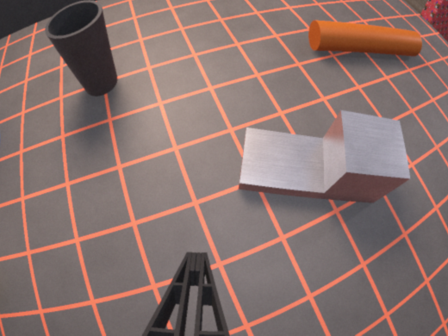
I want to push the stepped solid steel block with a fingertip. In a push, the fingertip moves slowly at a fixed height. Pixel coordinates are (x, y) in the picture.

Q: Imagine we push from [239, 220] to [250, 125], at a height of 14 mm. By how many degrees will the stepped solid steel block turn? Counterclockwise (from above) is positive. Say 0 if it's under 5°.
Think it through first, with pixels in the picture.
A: In the picture, it goes mostly up.
The center of mass is at [341, 161]. Projected to the push's height, it's at [336, 166].
The push's line passes left of the center of mass.
Pushing up, left of the center of mass, turns it clockwise.
Answer: -33
